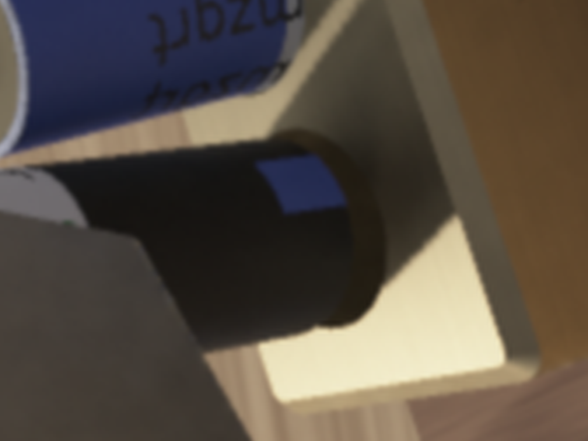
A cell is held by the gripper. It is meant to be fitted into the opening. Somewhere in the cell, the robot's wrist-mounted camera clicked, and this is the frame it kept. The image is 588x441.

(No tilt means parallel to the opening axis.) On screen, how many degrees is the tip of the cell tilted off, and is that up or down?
6°, down

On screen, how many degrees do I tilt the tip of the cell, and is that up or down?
6°, up

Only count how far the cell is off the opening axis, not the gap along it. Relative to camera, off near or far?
Far

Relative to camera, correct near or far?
Near

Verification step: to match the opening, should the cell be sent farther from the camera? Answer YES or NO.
NO

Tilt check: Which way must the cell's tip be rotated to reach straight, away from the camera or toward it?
The tip must be rotated 7° toward the camera.
